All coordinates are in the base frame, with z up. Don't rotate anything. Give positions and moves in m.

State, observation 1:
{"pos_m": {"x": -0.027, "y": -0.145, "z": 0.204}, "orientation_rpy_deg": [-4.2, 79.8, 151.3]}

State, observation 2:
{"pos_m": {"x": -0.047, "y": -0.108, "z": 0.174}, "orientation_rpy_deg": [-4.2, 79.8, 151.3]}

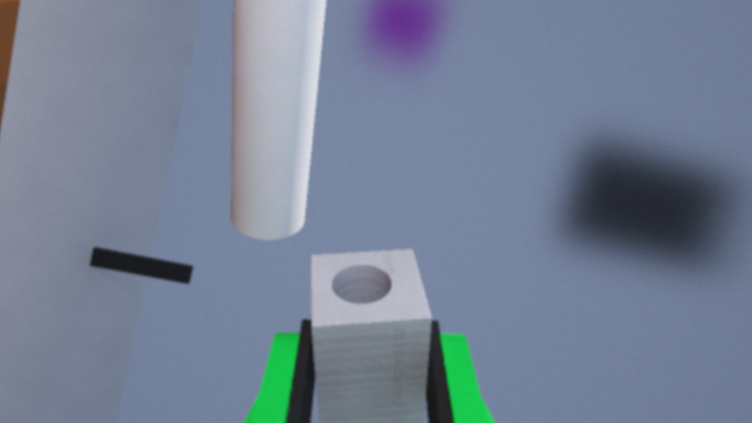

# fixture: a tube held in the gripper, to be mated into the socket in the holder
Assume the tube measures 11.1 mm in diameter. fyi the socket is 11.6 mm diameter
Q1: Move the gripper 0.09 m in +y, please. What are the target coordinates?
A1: {"x": -0.047, "y": -0.018, "z": 0.174}
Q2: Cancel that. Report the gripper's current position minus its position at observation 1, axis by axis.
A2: {"x": -0.020, "y": 0.037, "z": -0.030}
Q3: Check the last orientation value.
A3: [-4.2, 79.8, 151.3]
